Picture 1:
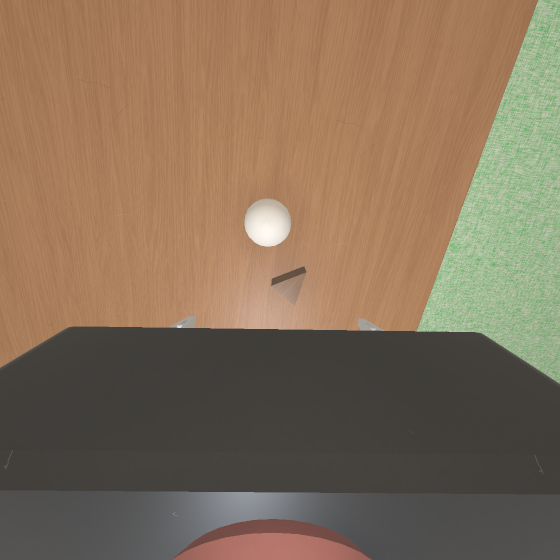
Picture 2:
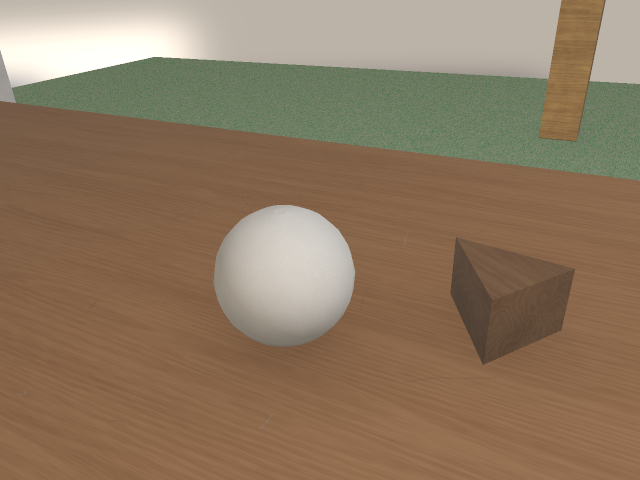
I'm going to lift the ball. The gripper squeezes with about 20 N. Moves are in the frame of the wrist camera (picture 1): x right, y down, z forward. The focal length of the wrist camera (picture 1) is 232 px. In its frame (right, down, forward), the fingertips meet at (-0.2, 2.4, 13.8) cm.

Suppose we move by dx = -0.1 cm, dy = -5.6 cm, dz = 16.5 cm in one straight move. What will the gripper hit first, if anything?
The table
